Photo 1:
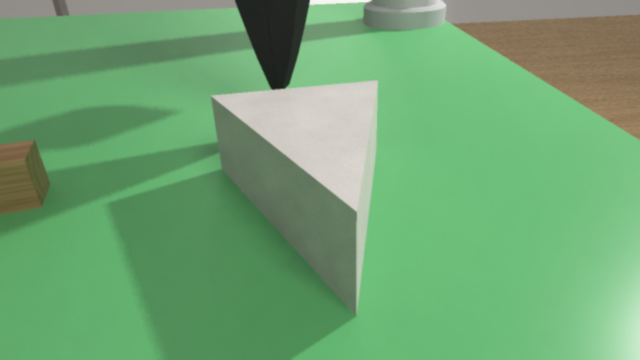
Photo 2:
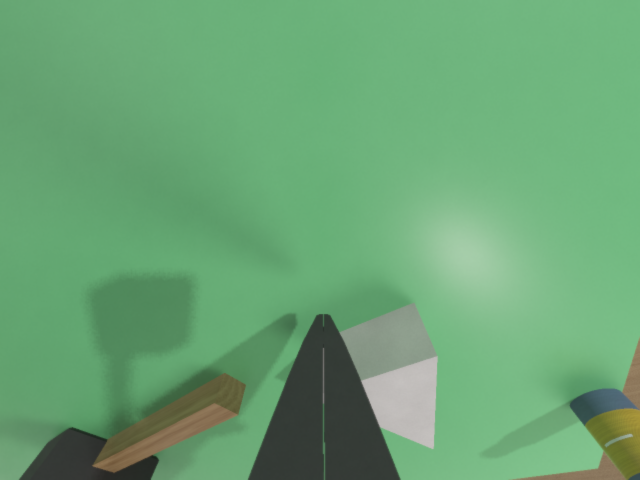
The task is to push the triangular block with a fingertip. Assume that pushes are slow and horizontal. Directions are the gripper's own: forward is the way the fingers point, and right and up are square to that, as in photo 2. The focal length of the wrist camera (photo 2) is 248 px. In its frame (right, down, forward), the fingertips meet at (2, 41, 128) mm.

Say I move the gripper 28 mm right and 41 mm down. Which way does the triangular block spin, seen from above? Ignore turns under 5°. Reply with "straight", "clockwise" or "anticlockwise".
straight

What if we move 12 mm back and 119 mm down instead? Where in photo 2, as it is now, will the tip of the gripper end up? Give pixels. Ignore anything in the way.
(323, 445)

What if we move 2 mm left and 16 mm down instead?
(320, 339)
